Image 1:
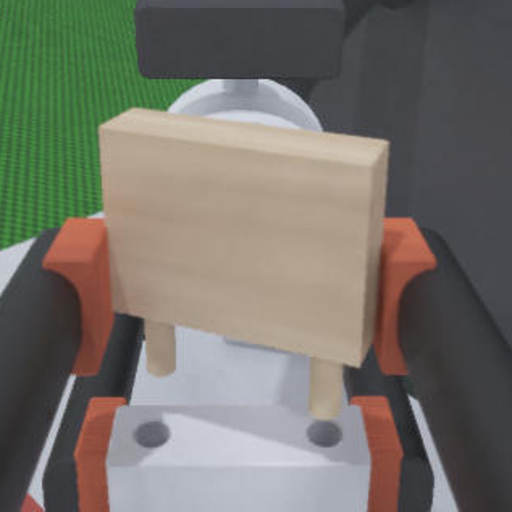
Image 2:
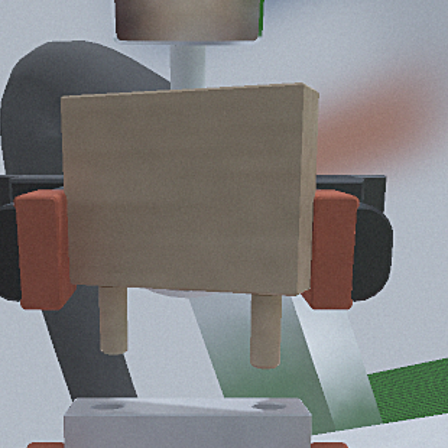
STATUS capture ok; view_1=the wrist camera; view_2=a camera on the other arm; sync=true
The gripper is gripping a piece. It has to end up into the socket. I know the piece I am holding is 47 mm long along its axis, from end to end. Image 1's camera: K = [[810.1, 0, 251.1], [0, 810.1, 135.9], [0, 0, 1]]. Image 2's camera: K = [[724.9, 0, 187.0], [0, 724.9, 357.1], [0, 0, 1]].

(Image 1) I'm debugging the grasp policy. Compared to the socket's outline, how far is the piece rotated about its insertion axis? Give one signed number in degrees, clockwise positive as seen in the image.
22°

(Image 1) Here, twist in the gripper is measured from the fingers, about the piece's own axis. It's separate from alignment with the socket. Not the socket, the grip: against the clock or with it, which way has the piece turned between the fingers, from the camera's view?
with

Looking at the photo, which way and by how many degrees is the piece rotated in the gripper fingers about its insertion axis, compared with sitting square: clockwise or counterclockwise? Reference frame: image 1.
clockwise, 22°

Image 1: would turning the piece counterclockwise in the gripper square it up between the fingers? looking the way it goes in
yes

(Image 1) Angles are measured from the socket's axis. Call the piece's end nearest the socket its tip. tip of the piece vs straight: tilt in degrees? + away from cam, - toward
-4°
